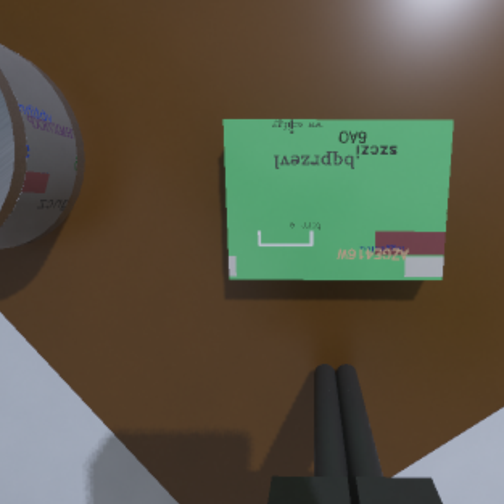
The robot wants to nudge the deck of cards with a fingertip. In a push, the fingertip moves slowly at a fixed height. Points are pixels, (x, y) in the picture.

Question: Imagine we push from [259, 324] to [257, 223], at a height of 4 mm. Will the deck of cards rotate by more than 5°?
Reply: Yes.
